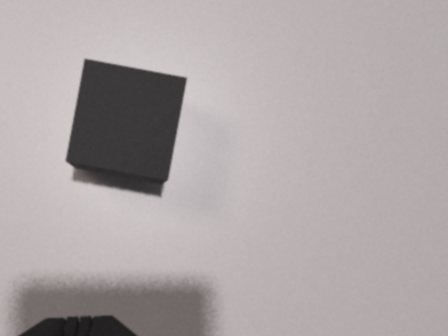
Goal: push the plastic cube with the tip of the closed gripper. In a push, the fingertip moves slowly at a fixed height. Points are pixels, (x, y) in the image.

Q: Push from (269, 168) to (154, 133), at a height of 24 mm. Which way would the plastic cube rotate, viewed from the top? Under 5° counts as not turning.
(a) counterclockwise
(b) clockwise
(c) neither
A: c

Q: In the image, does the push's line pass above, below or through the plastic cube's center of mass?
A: Through it

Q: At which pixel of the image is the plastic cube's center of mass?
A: (126, 126)
